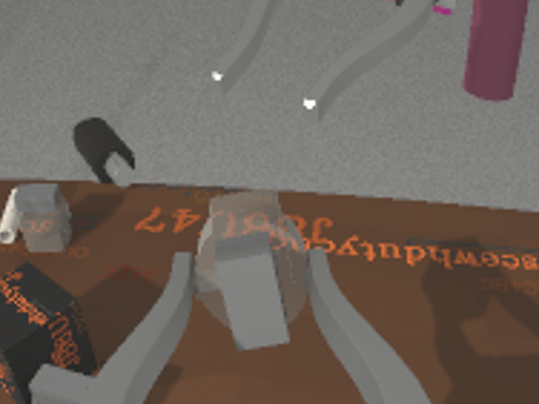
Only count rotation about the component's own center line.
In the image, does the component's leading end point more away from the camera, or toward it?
away
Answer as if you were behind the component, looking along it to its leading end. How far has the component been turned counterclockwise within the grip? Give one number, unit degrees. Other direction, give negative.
10
